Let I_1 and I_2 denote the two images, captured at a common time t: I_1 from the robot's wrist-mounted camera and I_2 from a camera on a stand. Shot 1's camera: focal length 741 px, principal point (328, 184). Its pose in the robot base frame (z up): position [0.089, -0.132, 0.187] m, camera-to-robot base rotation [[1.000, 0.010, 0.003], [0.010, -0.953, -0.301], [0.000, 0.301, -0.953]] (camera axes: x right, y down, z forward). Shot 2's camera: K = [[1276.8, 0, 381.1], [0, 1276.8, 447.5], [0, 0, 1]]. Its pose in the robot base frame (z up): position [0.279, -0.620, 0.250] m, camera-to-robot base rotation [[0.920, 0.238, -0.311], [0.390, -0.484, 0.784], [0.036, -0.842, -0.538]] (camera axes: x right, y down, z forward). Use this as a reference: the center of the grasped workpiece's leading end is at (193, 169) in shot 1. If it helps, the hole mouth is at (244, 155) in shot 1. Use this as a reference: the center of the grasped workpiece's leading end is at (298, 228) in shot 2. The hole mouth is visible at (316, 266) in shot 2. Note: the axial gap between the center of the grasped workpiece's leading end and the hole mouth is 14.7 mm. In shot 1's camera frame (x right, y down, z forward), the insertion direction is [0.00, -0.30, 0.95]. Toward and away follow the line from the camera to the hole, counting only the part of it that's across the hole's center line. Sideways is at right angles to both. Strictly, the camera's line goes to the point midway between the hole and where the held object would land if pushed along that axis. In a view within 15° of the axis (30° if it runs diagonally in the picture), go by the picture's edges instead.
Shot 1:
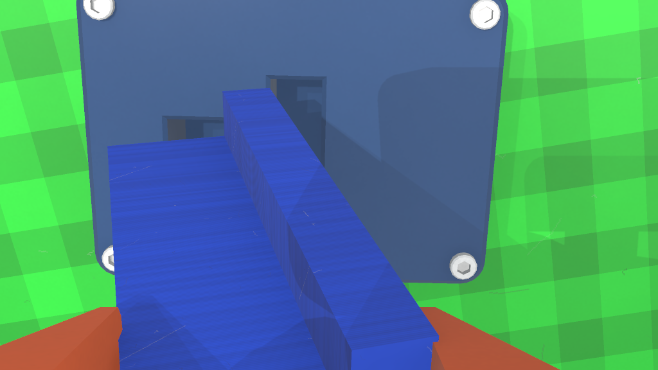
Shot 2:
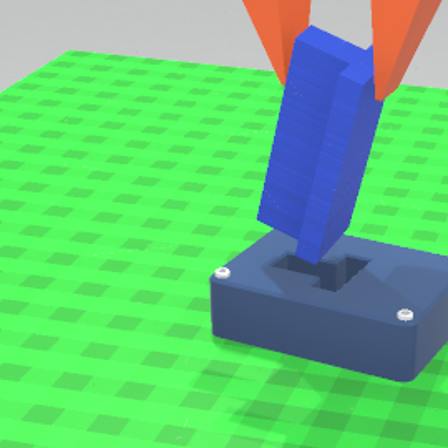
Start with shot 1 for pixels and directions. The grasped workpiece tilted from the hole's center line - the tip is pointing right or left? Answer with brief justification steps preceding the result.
Tip at (193, 169)
50 mm back along its center line: (234, 306)
If it were straight, that would be at (130, 269)
The difference has a component of 109.4 px right
At about 7.0 px/mm, that's 109.4 / 7.0 = 15.6 mm
Its back end leans asin(15.6 / 50) = 18° that way, so its tip points left
So: left
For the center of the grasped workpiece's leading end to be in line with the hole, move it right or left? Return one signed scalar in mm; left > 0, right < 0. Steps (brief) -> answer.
Tip at (193, 169), hole at (244, 155)
Gap along the axis ≈ 14.7 mm
Pushed straight in, it lands at (204, 150)
Its miss has a component of 37.2 px left
Scale that way ≈ 4.51 px/mm
Offset = 37.2 / 4.51 = 8.2 mm
So: -8.2
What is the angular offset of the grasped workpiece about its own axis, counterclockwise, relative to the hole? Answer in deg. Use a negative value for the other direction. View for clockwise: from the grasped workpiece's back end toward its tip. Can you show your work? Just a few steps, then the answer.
Across its tip, its midline runs from (111, 177) to (270, 161)
Matched to the hole, that would run from (110, 175) to (270, 163)
So it's rolled about 1° counterclockwise
So: 1
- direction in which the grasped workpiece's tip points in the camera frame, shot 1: [-0.28, -0.42, 0.86]
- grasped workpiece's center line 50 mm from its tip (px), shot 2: (323, 126)
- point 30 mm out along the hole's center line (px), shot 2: (316, 198)
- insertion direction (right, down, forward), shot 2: [-0.04, 0.84, 0.54]
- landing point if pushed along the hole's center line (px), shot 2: (298, 261)
